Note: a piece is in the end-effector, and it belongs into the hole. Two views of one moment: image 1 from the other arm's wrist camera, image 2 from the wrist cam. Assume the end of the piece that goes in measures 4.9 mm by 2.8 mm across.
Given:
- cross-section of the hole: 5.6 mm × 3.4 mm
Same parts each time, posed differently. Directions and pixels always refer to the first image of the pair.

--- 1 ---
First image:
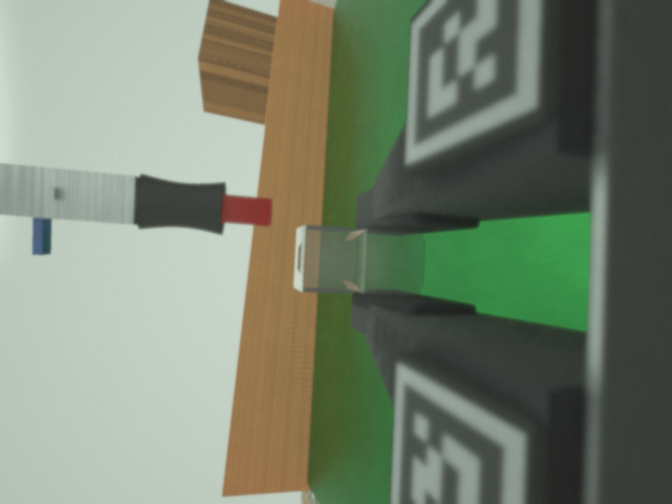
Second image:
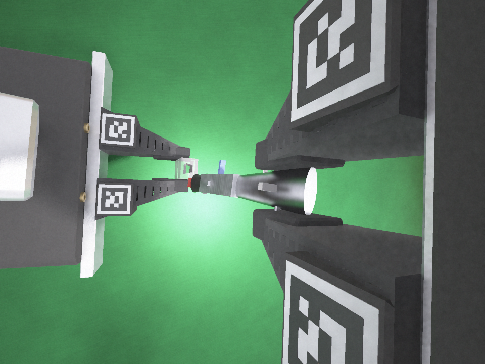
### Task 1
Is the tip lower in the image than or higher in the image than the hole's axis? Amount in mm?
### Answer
7.7 mm higher
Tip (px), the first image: (271, 212)
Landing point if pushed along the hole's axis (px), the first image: (301, 215)
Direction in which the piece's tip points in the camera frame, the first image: [0.98, 0.07, 0.16]

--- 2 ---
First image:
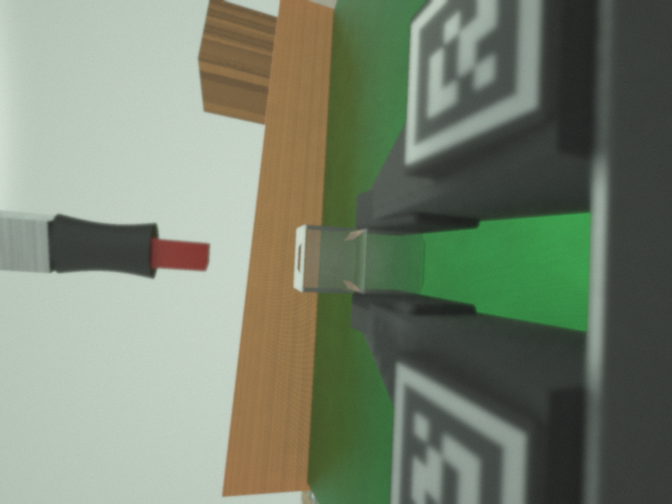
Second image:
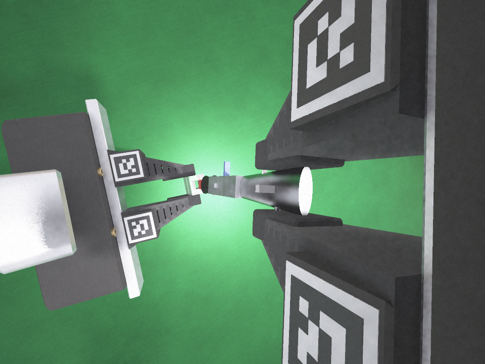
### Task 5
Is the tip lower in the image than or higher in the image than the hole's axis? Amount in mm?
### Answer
0.3 mm lower
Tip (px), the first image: (208, 255)
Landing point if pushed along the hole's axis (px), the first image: (300, 259)
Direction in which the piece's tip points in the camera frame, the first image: [0.97, 0.08, 0.22]

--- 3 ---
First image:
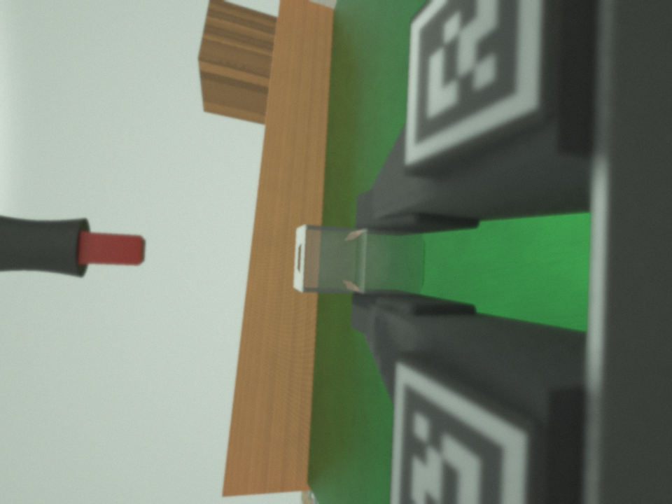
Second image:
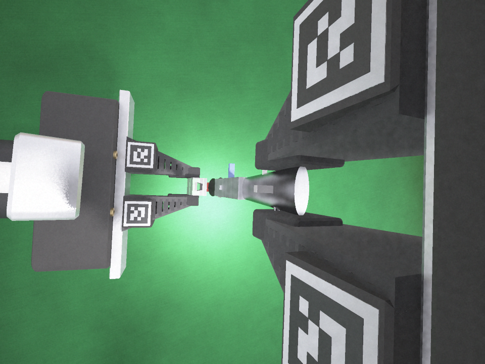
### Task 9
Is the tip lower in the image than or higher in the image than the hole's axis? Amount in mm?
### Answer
0.0 mm
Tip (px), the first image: (143, 250)
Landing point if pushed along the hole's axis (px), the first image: (299, 258)
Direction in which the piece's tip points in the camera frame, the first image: [0.96, 0.05, 0.27]

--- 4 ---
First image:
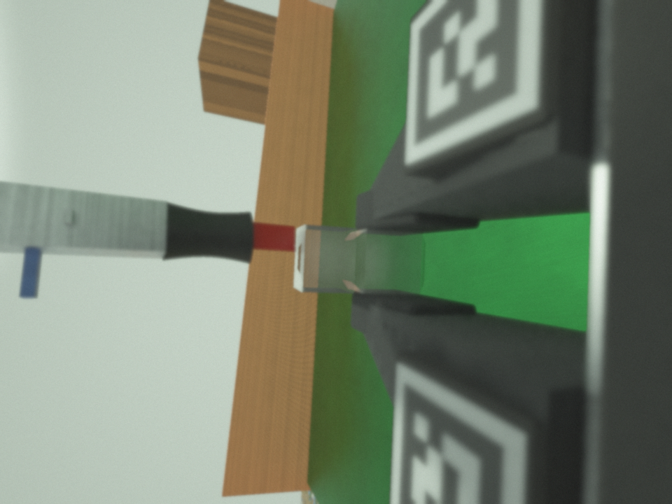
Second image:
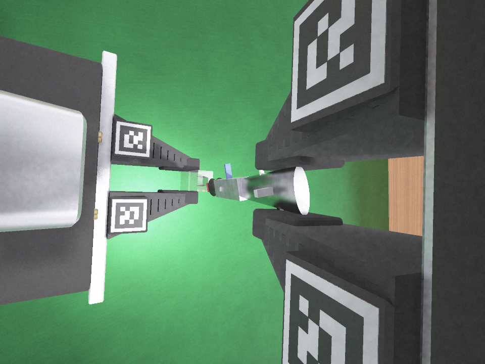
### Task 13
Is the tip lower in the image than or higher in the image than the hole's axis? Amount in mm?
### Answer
3.1 mm higher
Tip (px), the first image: (292, 240)
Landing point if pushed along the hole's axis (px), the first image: (298, 241)
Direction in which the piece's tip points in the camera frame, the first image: [0.84, 0.05, 0.54]
